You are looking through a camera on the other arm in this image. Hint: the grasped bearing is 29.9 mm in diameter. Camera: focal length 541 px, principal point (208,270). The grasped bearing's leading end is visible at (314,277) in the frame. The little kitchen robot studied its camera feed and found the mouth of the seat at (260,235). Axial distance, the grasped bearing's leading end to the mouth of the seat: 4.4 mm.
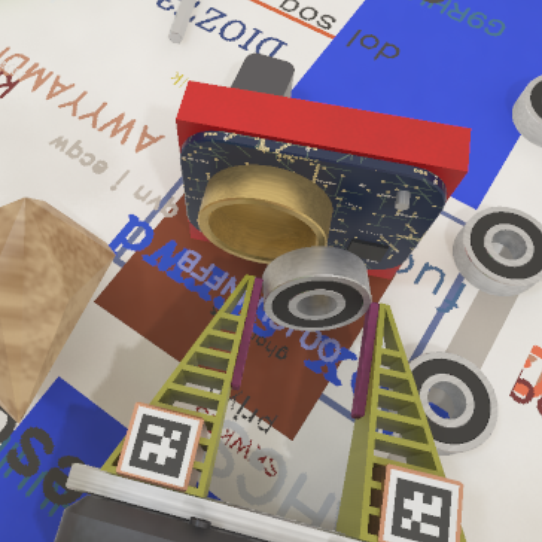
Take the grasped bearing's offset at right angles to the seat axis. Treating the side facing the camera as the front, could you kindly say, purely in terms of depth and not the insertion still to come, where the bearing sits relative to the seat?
Behind it
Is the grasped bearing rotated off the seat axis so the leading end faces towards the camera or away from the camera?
away
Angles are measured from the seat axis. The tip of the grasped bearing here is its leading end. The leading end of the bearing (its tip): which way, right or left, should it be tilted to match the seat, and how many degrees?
Right, 12°
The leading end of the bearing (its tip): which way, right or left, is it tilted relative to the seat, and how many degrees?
Left, 12°
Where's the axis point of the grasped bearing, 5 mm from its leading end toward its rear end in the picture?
(315,292)
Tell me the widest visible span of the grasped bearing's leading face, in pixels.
104 px
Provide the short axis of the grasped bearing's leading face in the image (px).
58 px
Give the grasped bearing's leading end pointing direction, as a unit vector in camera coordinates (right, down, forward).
[0.03, -0.82, 0.58]
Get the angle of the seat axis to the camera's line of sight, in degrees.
62 degrees
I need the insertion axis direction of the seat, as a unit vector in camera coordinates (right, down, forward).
[0.24, -0.89, 0.38]
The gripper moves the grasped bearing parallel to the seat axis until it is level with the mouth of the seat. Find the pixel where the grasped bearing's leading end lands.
(316,264)
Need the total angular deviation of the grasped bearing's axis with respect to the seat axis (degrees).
17 degrees
